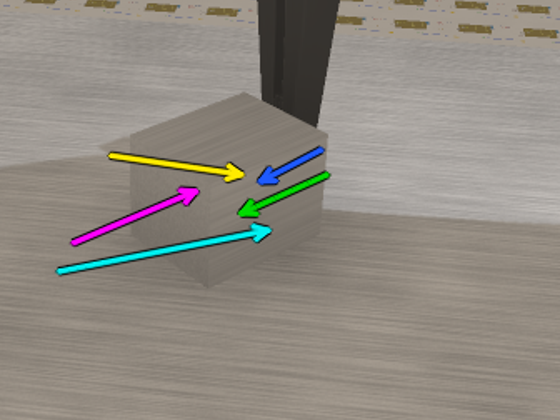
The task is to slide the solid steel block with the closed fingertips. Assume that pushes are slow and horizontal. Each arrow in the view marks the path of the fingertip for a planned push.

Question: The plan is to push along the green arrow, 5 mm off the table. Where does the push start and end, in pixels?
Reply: From [326, 174] to [241, 213]

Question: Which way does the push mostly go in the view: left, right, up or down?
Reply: left

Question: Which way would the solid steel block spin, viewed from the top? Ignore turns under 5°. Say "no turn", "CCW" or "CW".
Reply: no turn
